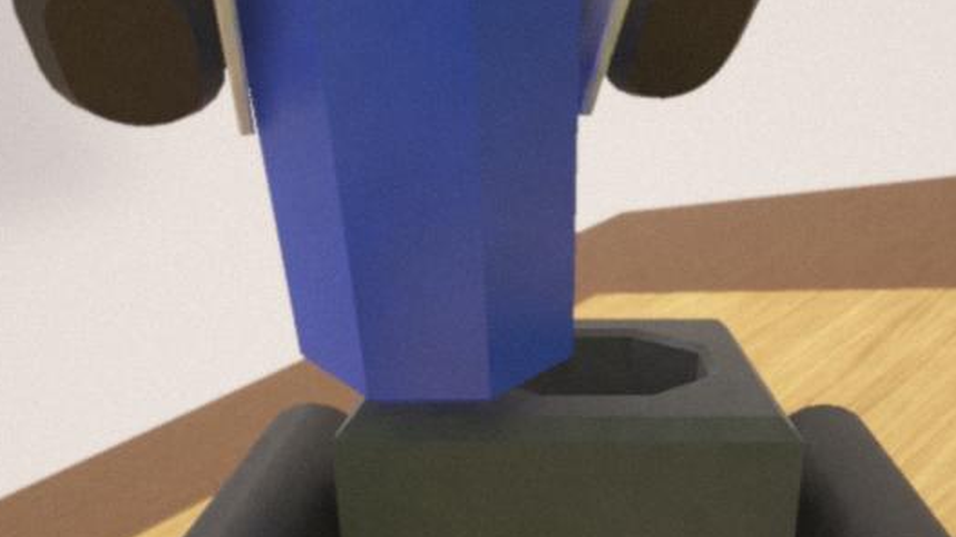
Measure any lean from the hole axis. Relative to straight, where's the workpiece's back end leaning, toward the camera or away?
It's leaning toward the camera.

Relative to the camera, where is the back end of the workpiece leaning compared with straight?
Toward the camera

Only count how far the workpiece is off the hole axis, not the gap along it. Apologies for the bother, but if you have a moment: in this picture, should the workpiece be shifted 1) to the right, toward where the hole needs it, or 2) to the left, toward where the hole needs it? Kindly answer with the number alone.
1

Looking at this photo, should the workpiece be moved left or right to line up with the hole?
It should be moved right.

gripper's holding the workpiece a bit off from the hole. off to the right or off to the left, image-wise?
to the left

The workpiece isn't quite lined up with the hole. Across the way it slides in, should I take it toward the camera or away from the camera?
away

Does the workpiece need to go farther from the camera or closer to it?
Farther from the camera, by 13.7 mm.

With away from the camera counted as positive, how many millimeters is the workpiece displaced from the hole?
-13.7 mm
